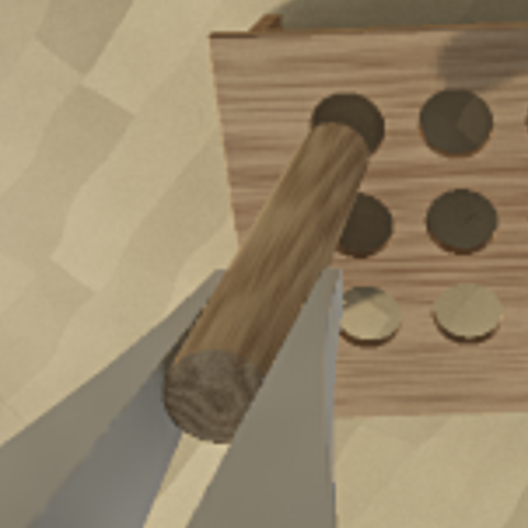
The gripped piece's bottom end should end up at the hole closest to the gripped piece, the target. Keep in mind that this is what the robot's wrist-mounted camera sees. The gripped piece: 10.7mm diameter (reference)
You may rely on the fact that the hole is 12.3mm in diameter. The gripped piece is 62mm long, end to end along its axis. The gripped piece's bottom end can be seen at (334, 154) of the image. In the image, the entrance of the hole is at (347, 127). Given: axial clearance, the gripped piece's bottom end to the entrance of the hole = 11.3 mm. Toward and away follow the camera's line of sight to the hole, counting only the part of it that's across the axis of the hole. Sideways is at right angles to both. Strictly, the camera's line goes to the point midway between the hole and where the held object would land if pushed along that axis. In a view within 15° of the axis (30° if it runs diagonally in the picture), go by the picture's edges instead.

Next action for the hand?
It's lined up and straight, so guide it straight in.

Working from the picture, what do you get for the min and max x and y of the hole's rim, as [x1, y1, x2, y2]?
[309, 92, 385, 162]

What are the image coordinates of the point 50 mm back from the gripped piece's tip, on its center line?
(247, 335)

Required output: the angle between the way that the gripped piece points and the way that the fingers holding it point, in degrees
0°

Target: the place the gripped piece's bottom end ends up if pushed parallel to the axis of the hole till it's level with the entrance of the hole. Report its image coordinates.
(347, 127)

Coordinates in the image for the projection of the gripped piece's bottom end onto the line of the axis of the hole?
(334, 154)

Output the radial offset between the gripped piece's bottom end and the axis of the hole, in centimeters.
0.0 cm
